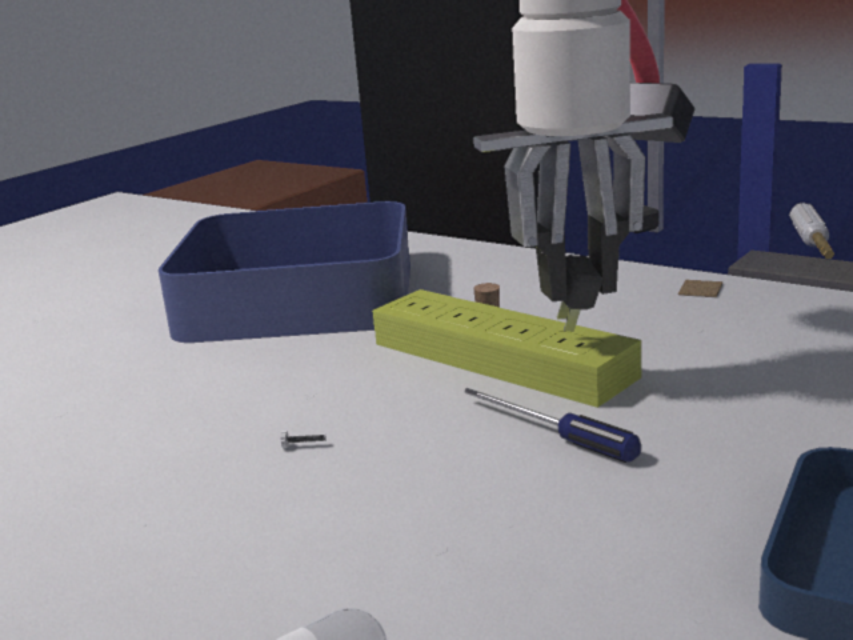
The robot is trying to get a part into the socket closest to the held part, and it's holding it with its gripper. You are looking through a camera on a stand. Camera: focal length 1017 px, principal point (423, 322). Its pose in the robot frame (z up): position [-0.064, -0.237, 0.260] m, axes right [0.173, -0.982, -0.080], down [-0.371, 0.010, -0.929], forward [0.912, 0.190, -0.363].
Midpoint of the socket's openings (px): (570, 342)
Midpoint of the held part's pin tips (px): (565, 324)
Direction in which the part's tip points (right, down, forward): [-0.18, 0.82, 0.54]
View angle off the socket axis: 67 degrees
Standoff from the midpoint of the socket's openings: 11.4 mm
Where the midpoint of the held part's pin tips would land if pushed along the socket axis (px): (565, 342)
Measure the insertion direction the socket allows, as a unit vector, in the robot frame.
[0.00, 0.00, -1.00]
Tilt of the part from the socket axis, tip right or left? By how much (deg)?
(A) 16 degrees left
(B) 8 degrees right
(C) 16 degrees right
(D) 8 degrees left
A
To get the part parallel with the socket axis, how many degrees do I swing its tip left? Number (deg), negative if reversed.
-16
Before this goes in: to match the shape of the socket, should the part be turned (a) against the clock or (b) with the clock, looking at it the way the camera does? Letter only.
a
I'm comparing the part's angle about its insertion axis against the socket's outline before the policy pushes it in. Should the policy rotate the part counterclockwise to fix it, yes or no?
Yes.
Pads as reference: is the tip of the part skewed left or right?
Left
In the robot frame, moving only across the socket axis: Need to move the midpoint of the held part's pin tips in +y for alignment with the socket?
No
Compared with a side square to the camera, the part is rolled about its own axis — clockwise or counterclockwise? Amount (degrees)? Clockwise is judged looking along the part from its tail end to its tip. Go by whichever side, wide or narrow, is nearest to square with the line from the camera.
Counterclockwise, 28 degrees
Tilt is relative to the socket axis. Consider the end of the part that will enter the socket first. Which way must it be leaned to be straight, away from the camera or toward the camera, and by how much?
Toward the camera, 10°
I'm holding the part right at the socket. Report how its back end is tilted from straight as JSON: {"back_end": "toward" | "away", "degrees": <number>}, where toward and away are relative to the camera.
{"back_end": "toward", "degrees": 10}
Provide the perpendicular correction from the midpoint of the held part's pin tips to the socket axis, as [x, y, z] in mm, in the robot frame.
[0.4, -3.1, 0.0]
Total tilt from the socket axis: 19 degrees
